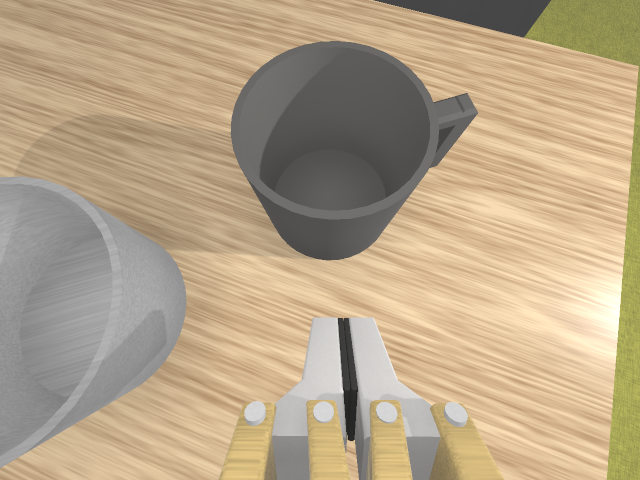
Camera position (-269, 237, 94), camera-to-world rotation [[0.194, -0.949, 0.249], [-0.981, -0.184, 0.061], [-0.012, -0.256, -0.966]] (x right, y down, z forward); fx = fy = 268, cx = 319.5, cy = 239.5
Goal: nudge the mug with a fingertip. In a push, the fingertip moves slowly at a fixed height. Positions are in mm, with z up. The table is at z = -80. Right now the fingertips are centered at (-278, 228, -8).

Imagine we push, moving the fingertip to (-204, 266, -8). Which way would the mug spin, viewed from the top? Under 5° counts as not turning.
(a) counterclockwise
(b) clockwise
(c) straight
b

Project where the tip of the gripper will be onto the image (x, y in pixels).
(286, 145)

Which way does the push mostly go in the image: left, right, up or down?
up
